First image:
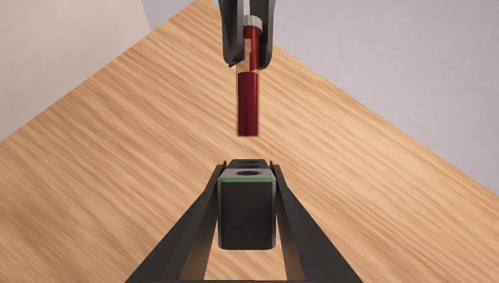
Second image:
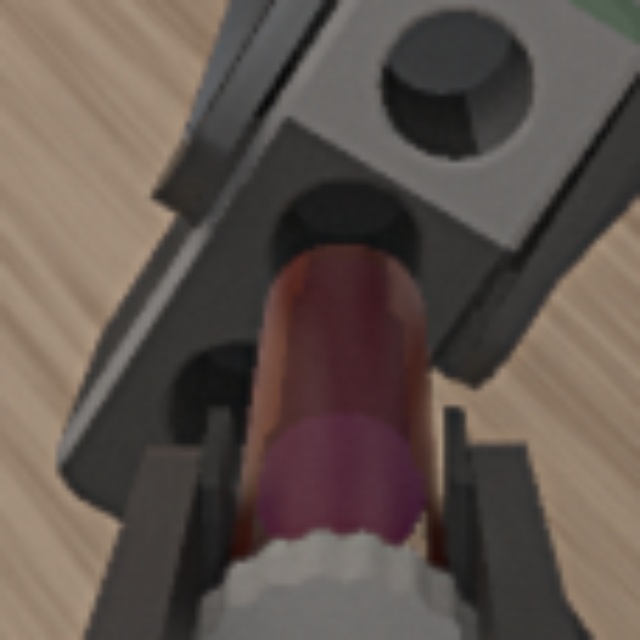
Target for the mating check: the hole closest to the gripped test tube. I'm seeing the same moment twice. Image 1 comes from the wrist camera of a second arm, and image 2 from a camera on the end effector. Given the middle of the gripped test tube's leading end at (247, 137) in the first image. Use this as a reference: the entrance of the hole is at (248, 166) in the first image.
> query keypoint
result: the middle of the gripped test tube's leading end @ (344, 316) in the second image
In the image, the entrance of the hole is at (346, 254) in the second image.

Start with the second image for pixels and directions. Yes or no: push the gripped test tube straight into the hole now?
Yes. It's lined up and straight, so push it straight in.
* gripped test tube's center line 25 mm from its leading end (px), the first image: (247, 102)
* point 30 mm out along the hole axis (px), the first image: (247, 125)
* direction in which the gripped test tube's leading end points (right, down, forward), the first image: [0.00, 1.00, 0.04]
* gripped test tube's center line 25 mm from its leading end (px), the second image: (342, 403)
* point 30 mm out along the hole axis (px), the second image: (344, 341)
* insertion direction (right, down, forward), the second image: [0.01, -0.26, 0.97]
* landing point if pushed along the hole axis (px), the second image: (346, 256)
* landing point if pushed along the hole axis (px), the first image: (247, 166)
